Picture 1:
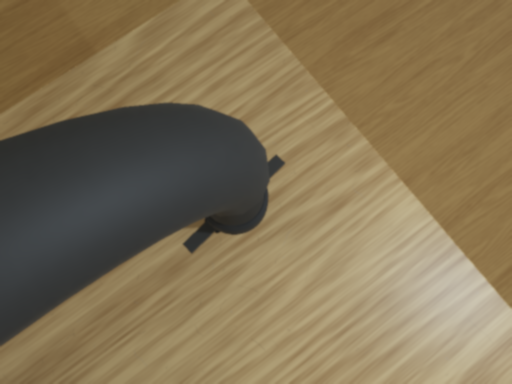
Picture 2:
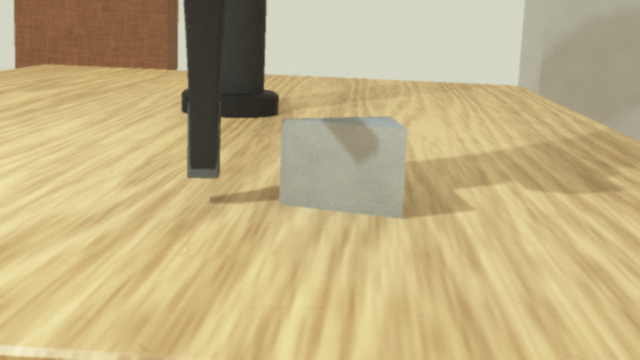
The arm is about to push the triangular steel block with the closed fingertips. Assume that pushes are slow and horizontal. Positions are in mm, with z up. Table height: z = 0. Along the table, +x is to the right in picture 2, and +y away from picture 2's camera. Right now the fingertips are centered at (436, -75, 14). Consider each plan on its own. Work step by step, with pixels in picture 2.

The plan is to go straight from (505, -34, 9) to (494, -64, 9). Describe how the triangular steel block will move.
Center of mass: (357, 164)
Path: (344, 175) to (323, 185)
Looking along the push, its line passes 17 mm right of the center of mass.
Pushing on the right turns it counterclockwise.
Answer: It slides, and turns counterclockwise by about 20° (seen from above).

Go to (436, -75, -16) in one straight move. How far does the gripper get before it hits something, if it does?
Path of the gripper's tip: (203, 175) to (202, 233)
Height above the table: 14 mm to -16 mm
After 15 mm, a finger hits the table at (188, 206).
Answer: About 15 mm

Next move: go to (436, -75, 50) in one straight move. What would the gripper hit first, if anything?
Path of the gripper's tip: (203, 175) to (204, 100)
Height above the table: 14 mm to 50 mm
Nothing is in the way.
Answer: Nothing

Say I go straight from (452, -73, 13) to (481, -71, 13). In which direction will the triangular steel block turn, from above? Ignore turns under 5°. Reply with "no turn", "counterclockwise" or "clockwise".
Center of mass: (357, 164)
Path: (237, 176) to (298, 178)
The line of the push goes through the center of mass.
That leaves almost no lever to turn it.
Answer: no turn

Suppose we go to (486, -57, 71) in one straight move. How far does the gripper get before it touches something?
Path of the gripper's tip: (203, 175) to (312, 59)
Height above the table: 14 mm to 71 mm
Nothing is in the way.
Answer: All the way

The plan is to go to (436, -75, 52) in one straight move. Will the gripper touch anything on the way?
Path of the gripper's tip: (203, 175) to (204, 96)
Height above the table: 14 mm to 52 mm
Nothing is in the way.
Answer: No

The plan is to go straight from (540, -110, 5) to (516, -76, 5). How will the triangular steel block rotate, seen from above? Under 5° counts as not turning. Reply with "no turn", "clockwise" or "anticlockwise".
Center of mass: (357, 164)
Path: (425, 216) to (368, 199)
The line of the push goes through the center of mass.
The fingertip meets that side 35° from head-on, so it slides along it, and the force ends up right of the center of mass.
That turns it counterclockwise.
Answer: anticlockwise

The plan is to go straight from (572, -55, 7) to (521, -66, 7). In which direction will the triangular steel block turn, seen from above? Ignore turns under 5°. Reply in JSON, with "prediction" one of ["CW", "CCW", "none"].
Center of mass: (357, 164)
Path: (477, 191) to (377, 191)
The line of the push goes through the center of mass.
That leaves almost no lever to turn it.
Answer: {"prediction": "none"}
